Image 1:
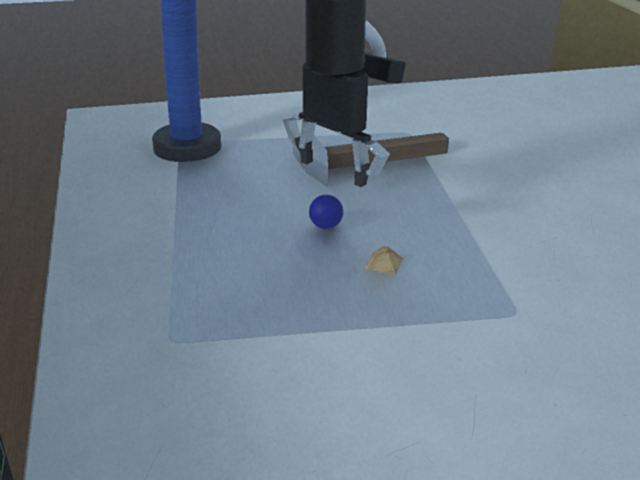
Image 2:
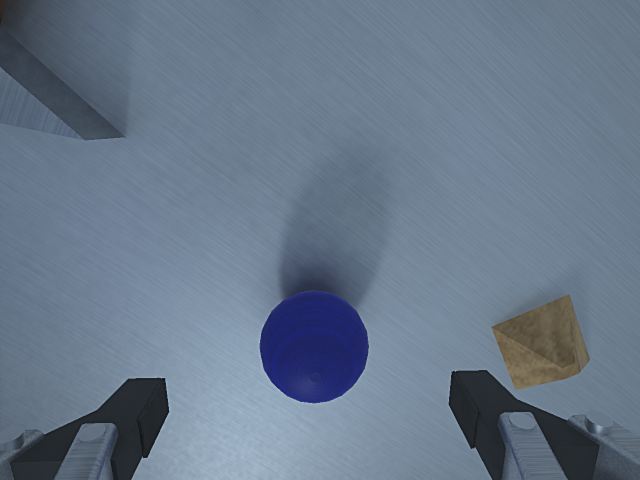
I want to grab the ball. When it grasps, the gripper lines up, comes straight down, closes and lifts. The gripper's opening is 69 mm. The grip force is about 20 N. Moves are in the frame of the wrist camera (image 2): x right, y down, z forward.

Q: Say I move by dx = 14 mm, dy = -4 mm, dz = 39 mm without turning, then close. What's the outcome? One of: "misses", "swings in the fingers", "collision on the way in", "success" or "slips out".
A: success
